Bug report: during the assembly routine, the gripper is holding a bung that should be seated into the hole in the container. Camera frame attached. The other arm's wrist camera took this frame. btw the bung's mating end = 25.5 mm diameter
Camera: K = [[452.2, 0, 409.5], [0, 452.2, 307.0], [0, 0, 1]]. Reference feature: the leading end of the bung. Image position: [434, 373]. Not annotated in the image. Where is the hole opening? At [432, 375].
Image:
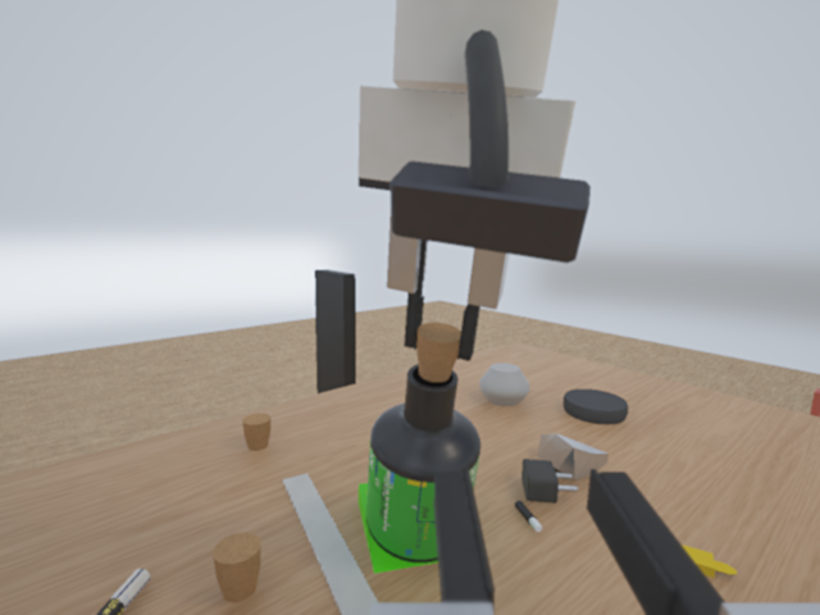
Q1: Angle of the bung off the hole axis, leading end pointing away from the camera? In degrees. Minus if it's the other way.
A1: -1
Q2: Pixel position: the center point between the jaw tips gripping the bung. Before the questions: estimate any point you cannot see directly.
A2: [438, 351]
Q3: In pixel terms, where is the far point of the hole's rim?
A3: [433, 364]
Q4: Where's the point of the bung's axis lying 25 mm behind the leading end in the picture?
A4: [439, 338]
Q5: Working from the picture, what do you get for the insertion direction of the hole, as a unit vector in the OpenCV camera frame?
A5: [-0.08, 0.91, 0.41]
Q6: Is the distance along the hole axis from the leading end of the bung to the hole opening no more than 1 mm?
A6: yes
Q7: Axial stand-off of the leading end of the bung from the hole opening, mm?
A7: 0 mm
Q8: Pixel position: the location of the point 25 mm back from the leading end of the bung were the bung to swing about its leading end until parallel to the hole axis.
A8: [438, 339]
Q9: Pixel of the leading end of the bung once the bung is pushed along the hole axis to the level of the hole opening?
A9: [434, 374]
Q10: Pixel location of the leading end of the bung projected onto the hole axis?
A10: [432, 375]
